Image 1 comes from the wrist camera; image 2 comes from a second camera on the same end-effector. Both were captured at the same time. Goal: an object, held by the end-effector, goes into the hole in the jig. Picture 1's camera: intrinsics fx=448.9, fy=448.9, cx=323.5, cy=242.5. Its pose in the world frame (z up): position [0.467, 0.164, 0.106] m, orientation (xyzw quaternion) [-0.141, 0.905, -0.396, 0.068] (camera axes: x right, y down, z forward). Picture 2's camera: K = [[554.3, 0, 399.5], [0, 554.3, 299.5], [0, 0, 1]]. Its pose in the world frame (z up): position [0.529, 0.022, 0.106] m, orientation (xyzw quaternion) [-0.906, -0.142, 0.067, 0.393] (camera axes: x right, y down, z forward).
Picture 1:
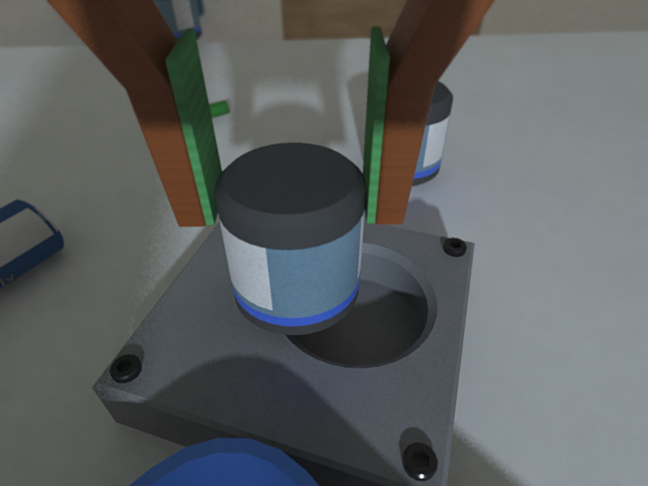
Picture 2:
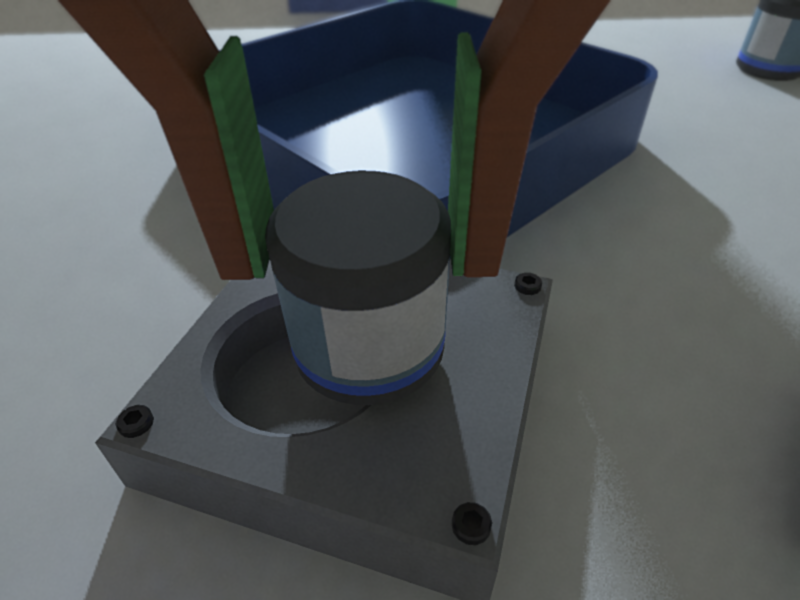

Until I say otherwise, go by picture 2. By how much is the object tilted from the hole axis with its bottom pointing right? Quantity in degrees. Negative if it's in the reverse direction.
+1
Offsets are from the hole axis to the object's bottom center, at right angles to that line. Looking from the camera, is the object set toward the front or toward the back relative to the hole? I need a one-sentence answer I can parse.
It is set toward the front.
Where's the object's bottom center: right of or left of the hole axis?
right
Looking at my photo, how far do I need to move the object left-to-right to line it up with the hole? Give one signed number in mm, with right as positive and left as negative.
-14.5 mm
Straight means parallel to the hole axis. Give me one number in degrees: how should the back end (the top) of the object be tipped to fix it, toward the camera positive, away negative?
-2°
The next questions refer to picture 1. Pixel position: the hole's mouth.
(355, 296)
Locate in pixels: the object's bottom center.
(297, 290)
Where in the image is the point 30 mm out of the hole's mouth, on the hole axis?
(360, 204)
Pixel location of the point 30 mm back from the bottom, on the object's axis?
(291, 192)
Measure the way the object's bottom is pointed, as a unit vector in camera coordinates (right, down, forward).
[0.00, 0.76, 0.65]
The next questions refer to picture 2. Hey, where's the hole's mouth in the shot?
(300, 353)
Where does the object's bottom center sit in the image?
(369, 348)
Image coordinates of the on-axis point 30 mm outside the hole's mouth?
(278, 240)
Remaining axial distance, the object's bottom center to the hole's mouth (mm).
2.1 mm
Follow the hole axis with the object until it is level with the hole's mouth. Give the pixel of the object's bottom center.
(370, 354)
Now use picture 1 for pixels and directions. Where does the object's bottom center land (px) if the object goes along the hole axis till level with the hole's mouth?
(297, 295)
